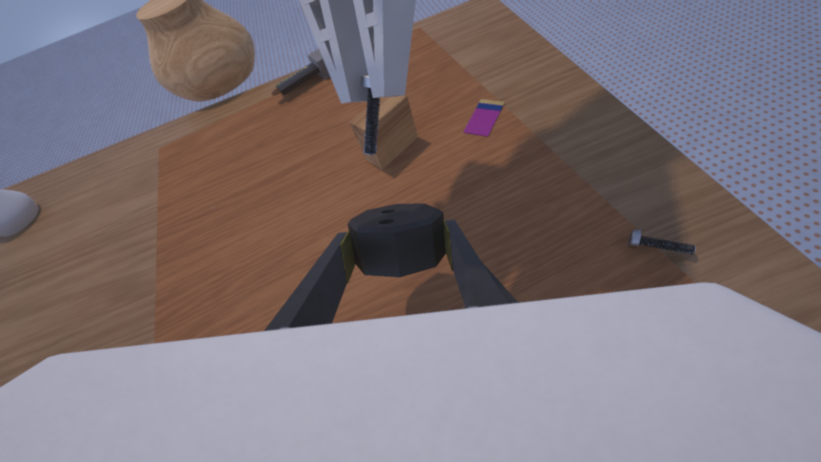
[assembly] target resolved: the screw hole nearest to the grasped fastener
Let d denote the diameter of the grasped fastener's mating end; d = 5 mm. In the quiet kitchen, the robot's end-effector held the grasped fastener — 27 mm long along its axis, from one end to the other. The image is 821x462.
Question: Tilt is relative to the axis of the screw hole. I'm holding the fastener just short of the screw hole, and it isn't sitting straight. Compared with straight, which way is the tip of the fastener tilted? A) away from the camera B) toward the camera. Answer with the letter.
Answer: A
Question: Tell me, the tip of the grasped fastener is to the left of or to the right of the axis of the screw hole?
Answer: left
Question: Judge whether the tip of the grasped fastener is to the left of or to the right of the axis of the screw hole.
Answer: left
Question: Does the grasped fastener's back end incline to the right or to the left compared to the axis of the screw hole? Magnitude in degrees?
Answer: 12° right
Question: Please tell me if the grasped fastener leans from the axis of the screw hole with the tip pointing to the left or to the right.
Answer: left
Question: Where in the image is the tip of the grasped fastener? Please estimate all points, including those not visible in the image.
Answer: [369, 153]
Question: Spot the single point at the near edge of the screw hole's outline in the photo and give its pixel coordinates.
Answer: [386, 223]
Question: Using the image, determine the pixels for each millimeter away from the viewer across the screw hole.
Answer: 0.7
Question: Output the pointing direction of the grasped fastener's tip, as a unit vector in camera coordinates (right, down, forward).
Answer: [-0.12, 0.89, 0.45]
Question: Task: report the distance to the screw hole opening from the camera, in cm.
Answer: 14.4 cm
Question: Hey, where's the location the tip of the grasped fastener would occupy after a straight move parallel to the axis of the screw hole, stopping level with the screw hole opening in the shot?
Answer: [380, 223]
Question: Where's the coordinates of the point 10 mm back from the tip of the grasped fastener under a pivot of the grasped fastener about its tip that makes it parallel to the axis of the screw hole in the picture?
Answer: [365, 125]
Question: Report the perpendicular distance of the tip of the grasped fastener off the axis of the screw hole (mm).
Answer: 2.7
